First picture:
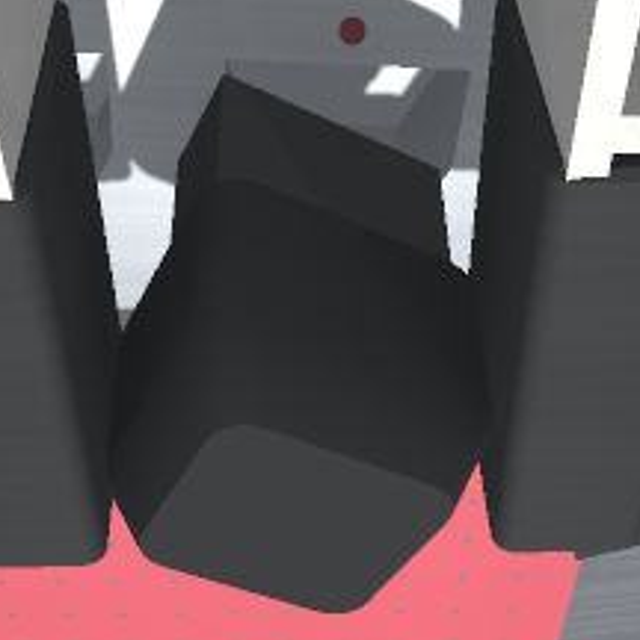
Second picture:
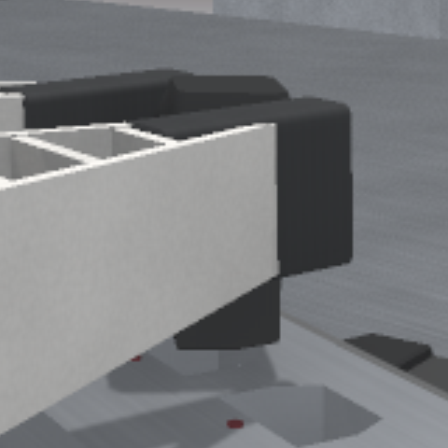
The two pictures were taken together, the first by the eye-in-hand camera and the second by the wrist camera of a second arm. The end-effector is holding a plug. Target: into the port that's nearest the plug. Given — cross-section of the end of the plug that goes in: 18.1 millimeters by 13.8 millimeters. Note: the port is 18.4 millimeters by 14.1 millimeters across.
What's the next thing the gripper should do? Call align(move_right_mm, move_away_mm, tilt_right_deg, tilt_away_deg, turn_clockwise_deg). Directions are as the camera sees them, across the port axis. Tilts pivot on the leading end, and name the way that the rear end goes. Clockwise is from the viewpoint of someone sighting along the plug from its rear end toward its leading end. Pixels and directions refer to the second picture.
align(-3.3, 2.3, -1, 0, -24)
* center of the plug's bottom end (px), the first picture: x=292, y=189
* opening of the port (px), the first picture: x=339, y=146
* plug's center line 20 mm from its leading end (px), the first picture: x=292, y=369
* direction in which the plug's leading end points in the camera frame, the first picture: [0.01, -0.77, 0.64]
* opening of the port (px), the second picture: x=197, y=347
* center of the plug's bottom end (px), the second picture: x=221, y=328
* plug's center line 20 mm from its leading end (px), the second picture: x=225, y=184
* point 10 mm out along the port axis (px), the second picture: x=197, y=276
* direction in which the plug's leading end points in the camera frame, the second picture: [-0.02, 1.00, 0.09]
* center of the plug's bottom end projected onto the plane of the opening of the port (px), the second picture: x=221, y=353
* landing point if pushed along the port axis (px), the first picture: x=291, y=163
